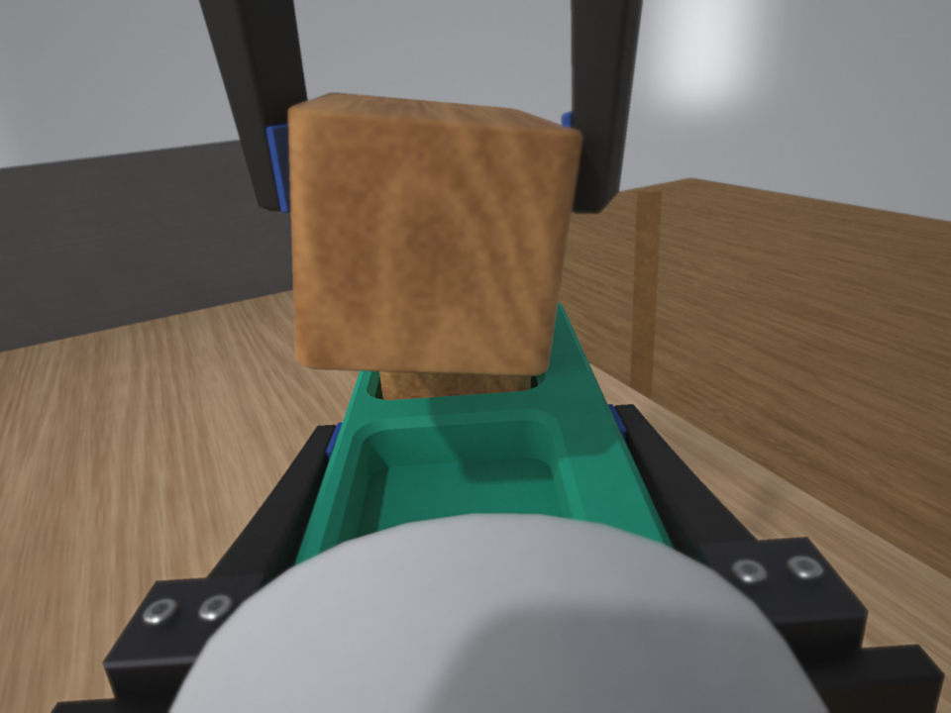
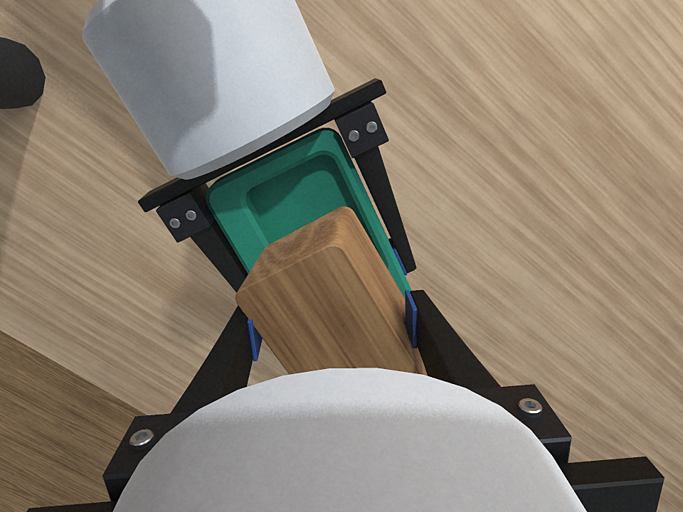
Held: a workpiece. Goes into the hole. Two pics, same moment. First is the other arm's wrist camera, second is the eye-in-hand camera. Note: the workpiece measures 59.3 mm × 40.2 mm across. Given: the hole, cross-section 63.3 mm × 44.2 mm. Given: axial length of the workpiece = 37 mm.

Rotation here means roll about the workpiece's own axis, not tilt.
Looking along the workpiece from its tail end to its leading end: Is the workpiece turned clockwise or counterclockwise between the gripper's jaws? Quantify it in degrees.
27° counterclockwise

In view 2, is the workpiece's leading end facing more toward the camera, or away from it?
away

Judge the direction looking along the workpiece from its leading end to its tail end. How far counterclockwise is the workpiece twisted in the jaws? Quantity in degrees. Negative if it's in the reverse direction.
-27
